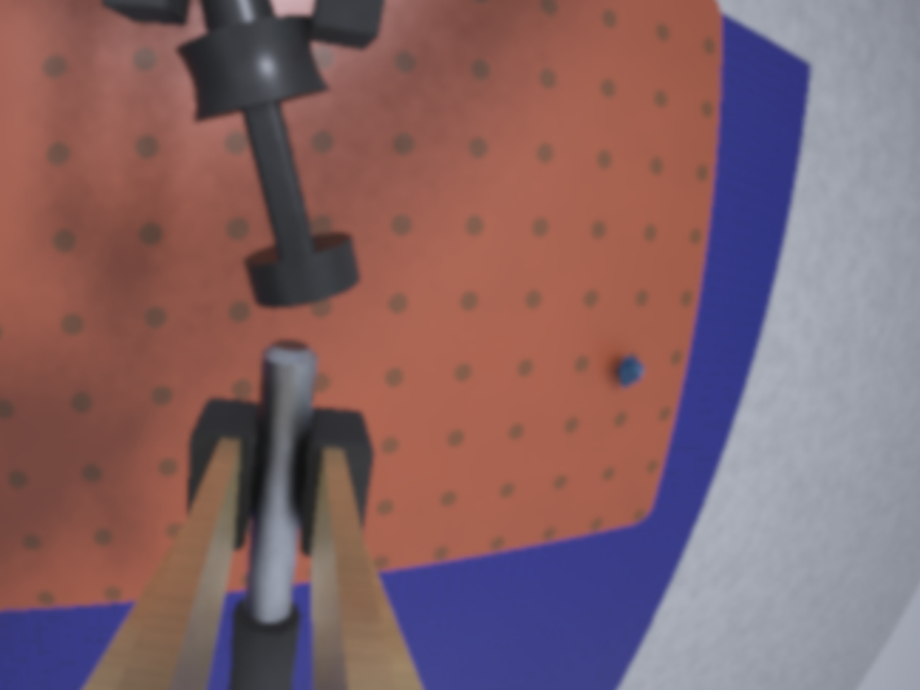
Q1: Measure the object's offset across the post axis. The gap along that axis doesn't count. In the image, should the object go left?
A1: Yes
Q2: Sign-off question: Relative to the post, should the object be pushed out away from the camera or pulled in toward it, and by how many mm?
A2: In toward the camera, 6.5 mm
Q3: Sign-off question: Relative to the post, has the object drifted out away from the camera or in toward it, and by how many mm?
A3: Out away from the camera, 6.5 mm
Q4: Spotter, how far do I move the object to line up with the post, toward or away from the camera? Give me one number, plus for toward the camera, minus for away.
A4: +6.5 mm
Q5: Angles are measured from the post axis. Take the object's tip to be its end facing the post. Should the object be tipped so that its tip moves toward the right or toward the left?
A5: Its tip should move toward the left.
